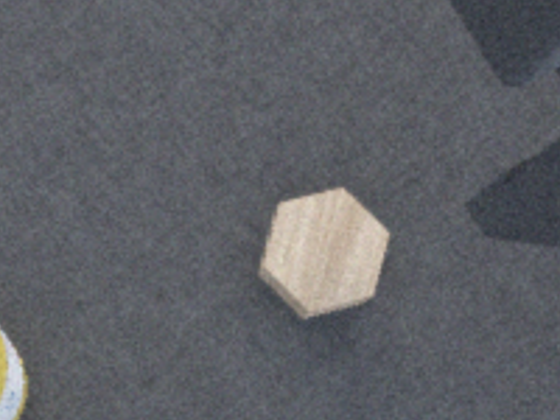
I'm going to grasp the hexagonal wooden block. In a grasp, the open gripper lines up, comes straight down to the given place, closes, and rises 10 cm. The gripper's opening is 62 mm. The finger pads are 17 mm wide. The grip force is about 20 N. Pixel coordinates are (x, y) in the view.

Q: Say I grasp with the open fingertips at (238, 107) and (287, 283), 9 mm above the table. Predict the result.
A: A finger hits the hexagonal wooden block on the way in.
